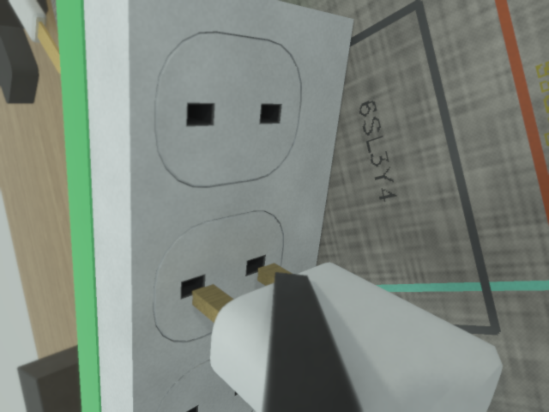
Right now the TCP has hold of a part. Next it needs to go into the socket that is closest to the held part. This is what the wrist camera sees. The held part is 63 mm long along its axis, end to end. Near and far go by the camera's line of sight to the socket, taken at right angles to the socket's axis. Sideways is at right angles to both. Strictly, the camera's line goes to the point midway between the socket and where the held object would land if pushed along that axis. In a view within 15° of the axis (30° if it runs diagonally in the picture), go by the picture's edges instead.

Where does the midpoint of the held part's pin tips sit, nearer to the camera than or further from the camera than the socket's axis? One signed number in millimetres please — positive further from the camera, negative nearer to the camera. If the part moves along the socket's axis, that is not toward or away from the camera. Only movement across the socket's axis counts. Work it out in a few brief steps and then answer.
Tip at (235, 281), socket at (226, 275)
Gap along the axis ≈ 4.0 mm
Pushed straight in, it lands at (226, 275)
Its miss has a component of 0.0 px nearer to the camera
Scale that way ≈ 2.39 px/mm
Offset = 0.0 / 2.39 = 0.0 mm
=> 0.0
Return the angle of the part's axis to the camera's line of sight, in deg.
49 degrees
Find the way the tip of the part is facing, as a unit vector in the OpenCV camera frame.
[-0.68, -0.31, 0.66]
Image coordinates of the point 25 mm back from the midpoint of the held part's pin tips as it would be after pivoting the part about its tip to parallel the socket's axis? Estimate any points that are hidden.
(301, 326)
